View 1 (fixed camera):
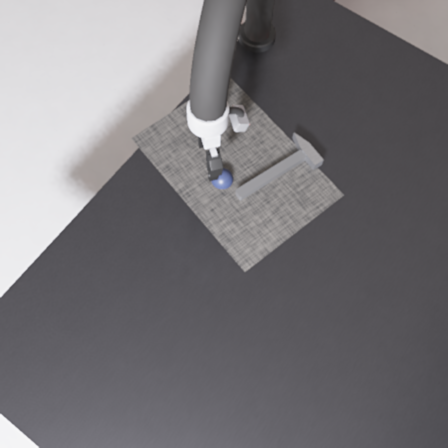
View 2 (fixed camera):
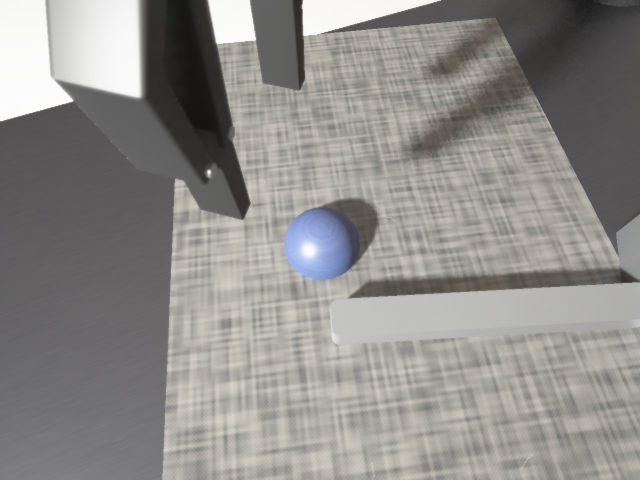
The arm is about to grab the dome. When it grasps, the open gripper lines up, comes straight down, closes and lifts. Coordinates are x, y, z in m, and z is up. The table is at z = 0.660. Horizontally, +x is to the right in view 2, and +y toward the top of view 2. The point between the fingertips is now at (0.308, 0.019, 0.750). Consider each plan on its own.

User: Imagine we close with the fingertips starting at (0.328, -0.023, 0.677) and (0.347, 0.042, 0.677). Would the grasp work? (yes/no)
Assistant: no

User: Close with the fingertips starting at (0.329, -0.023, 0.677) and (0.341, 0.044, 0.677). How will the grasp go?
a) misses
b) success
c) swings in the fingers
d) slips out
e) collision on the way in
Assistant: d

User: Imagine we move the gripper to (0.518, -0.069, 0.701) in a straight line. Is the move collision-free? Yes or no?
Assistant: Yes

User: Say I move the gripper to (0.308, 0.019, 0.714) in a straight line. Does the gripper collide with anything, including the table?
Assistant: No
